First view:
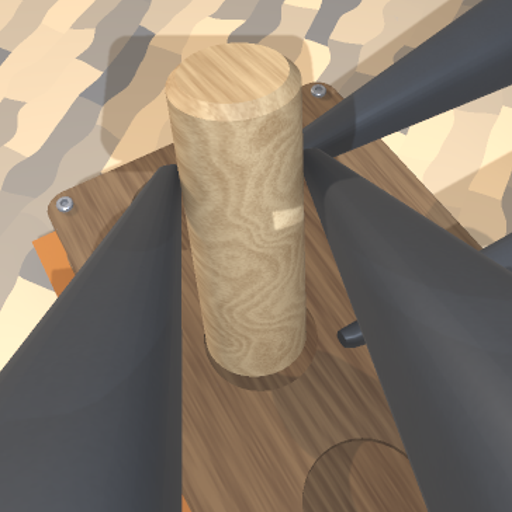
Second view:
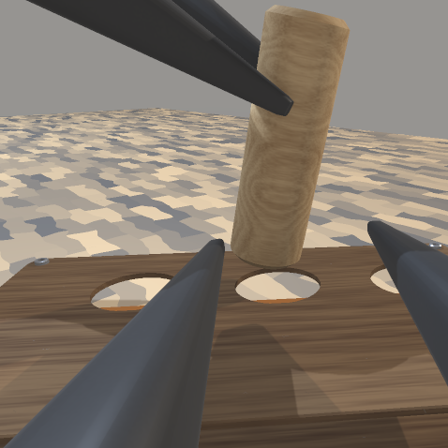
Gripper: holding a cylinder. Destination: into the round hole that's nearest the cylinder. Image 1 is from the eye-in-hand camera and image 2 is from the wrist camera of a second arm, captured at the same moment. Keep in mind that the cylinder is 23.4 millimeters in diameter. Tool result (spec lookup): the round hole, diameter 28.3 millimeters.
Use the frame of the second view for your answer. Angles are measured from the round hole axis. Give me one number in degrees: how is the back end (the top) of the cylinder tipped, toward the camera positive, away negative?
+4°
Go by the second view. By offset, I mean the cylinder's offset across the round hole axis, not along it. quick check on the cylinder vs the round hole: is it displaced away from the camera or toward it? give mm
away from the camera, 3.2 mm
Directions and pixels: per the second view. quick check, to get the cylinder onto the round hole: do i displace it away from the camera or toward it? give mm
toward the camera, 3.2 mm
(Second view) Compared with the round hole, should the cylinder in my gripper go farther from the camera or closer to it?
It should go closer to the camera.
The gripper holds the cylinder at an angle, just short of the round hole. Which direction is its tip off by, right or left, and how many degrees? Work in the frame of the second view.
Left, 11 degrees
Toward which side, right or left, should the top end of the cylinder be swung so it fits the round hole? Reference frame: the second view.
left
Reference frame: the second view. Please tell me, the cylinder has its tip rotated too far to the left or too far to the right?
Too far to the left.
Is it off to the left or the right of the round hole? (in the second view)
left
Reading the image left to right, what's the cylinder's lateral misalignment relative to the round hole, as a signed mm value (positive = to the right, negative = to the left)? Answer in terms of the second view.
-4.0 mm
